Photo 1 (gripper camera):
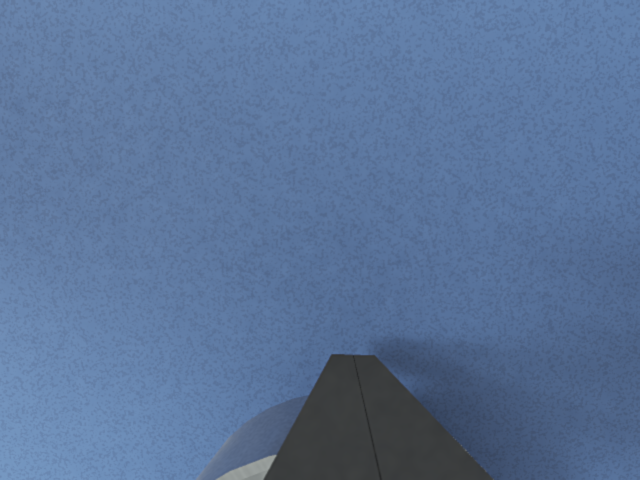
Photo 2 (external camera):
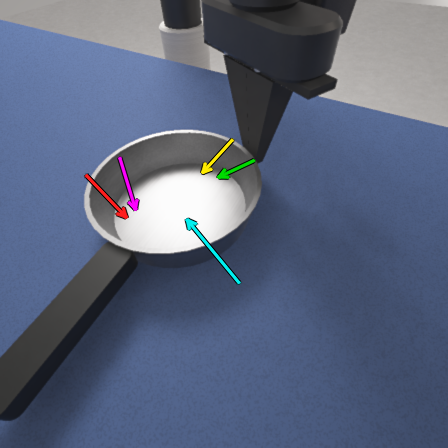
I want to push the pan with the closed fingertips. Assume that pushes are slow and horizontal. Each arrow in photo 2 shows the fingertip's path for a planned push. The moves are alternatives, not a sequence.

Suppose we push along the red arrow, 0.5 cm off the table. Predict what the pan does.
It slides, and turns counterclockwise by about 20° (seen from above).

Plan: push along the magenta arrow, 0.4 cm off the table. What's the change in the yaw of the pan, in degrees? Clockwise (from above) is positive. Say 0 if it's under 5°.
-18
